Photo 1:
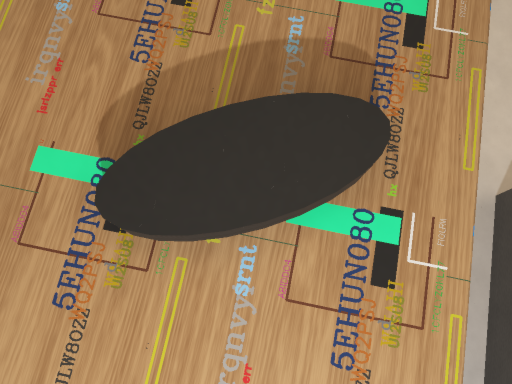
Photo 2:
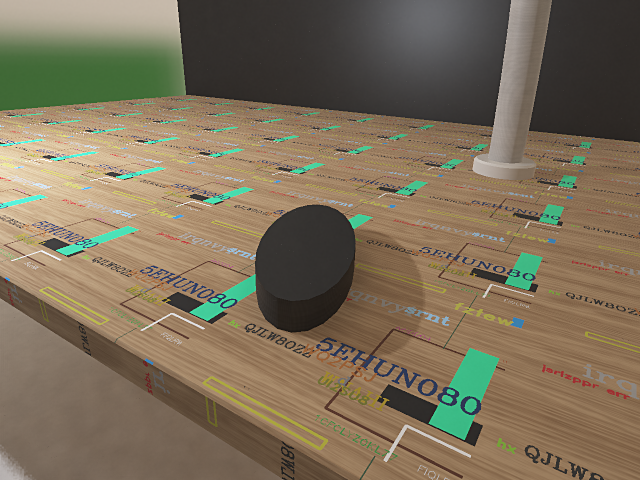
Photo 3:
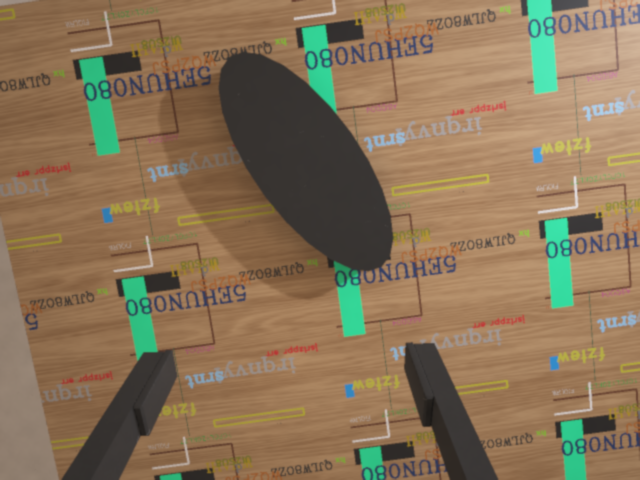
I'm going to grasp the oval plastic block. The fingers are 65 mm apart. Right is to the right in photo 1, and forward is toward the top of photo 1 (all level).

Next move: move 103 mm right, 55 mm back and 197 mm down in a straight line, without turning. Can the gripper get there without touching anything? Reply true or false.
false
